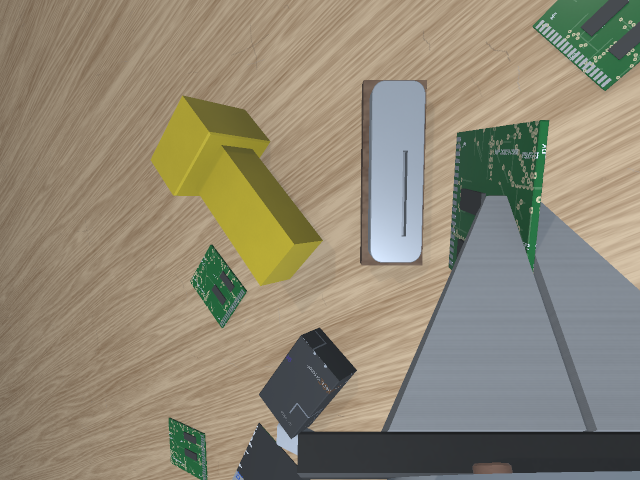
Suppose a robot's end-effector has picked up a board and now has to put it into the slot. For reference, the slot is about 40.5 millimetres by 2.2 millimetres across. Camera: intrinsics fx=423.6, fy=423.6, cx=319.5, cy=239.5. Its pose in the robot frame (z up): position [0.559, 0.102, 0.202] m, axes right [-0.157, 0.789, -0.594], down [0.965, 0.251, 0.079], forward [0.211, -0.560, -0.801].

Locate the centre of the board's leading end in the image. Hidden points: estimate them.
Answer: (455, 202)

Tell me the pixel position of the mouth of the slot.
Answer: (404, 194)

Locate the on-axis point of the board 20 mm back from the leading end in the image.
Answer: (480, 211)

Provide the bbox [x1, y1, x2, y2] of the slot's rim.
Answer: [401, 150, 407, 236]

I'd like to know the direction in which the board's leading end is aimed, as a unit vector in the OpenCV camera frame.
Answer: [0.00, -0.20, 0.98]

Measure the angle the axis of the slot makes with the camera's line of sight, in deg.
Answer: 11

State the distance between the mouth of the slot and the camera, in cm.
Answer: 20.6 cm

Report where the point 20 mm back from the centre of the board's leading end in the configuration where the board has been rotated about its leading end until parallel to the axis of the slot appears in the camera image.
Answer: (480, 202)

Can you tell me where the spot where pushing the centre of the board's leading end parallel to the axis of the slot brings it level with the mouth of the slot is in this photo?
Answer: (404, 200)

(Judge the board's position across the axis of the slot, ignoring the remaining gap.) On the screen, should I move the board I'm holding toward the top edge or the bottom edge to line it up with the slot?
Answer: top

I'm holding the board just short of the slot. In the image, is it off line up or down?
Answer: down

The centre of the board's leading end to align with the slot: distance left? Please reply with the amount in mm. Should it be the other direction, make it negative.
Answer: 0

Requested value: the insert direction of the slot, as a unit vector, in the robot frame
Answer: [0.11, -0.58, -0.81]

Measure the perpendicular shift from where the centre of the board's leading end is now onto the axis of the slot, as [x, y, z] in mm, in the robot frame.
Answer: [-3.0, -0.7, 0.1]

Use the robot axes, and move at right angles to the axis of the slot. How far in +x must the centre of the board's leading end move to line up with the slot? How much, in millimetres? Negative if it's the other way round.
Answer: -3

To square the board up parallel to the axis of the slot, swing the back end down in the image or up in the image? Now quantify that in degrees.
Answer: 6° up

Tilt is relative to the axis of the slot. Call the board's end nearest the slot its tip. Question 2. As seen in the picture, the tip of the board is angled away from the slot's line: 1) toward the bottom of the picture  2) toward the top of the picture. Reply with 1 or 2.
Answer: 2
